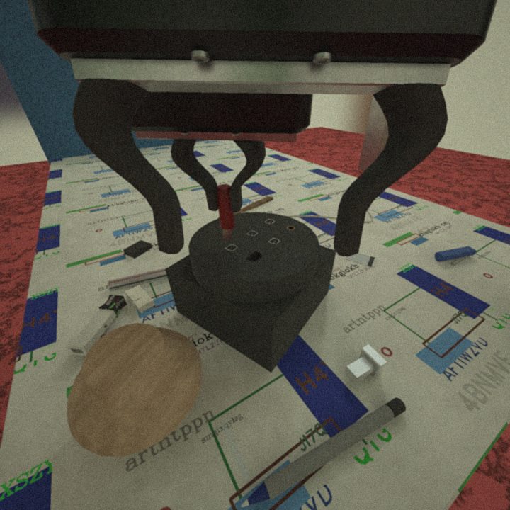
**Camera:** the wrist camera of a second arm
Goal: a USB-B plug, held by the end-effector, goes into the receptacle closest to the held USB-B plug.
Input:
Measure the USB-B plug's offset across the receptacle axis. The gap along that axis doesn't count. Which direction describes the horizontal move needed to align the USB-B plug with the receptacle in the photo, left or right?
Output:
Right
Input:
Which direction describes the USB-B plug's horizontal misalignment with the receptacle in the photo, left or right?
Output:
Left
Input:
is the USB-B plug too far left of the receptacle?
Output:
yes
